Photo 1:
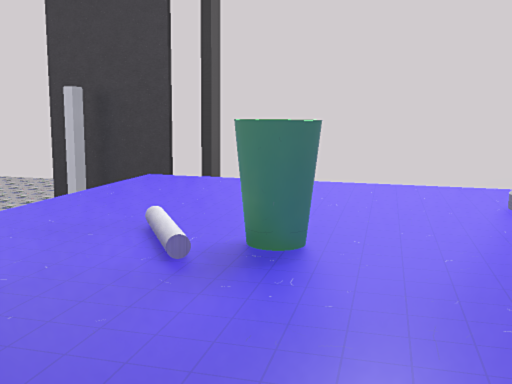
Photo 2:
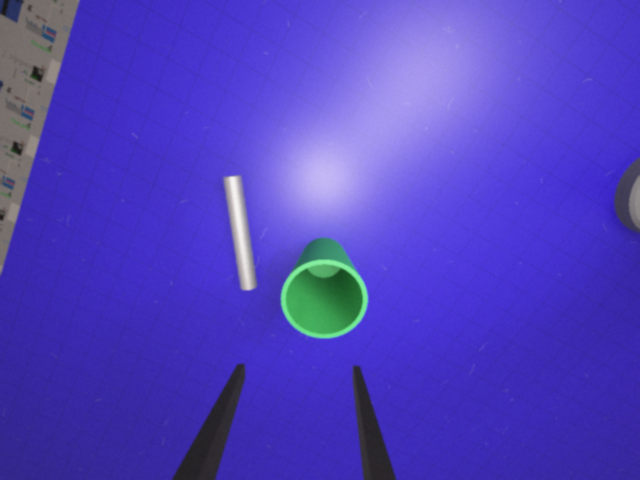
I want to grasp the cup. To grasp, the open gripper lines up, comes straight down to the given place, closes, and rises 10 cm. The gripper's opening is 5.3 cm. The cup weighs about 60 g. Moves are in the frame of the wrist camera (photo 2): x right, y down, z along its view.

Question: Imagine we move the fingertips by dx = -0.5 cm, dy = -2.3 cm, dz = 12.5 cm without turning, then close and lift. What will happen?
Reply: It's held firmly, and lifts cleanly.
